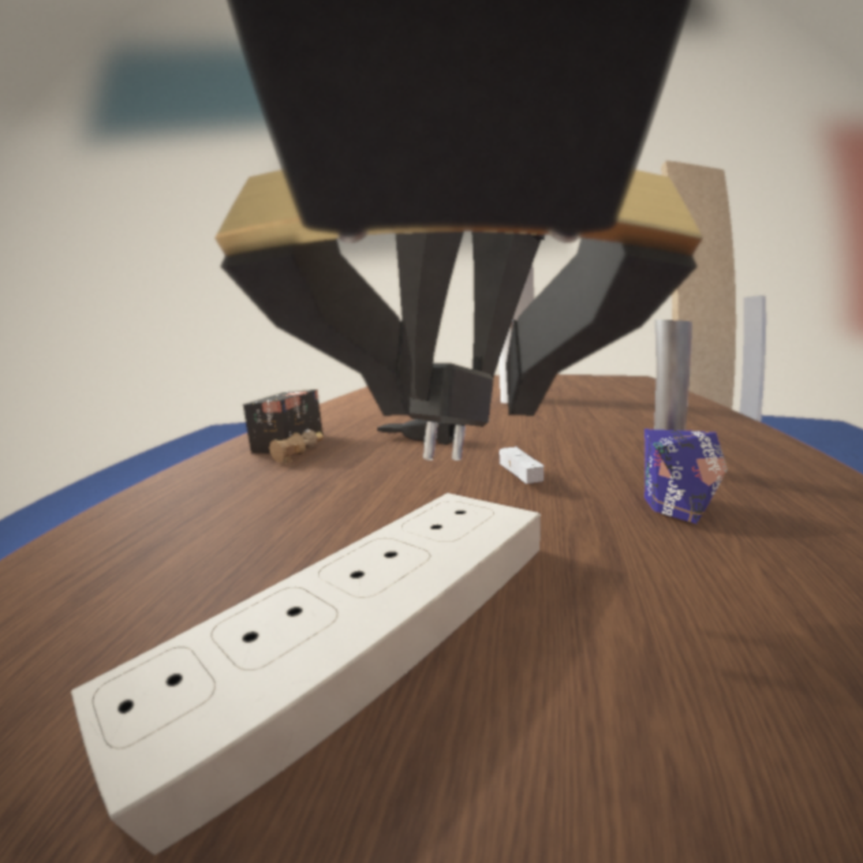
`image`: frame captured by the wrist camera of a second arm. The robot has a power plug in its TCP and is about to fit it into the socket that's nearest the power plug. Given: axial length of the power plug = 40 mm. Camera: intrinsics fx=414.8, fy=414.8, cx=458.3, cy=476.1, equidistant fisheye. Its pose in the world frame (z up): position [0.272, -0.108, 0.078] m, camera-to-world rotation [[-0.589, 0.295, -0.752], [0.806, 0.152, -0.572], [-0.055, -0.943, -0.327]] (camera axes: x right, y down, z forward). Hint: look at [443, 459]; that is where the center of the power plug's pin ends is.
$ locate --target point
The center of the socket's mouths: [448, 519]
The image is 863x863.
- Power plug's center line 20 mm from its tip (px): [448, 414]
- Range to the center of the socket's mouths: 20.0 cm
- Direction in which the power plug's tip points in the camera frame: [-0.12, 0.99, 0.12]
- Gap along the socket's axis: 32.3 mm
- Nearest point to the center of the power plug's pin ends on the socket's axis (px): [444, 454]
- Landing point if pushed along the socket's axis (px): [447, 526]
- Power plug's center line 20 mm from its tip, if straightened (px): [440, 414]
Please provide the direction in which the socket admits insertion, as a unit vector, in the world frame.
[0.00, 0.00, -1.00]
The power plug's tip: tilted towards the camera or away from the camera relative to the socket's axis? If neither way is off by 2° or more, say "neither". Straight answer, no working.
Towards
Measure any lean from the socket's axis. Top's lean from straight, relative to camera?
12° away from the camera.
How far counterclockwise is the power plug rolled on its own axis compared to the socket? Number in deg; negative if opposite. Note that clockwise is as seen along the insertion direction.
-4
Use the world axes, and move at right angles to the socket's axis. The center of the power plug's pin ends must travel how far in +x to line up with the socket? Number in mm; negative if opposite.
-6.0
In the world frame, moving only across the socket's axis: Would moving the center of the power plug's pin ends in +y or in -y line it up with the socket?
-y
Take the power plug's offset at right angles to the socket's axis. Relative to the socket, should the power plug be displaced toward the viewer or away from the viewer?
Away from the viewer
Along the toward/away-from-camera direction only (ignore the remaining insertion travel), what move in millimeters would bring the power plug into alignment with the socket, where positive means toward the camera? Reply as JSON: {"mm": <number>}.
{"mm": -7.2}
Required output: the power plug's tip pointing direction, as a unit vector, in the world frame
[0.27, -0.02, -0.96]
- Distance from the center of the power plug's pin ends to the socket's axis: 7.2 mm
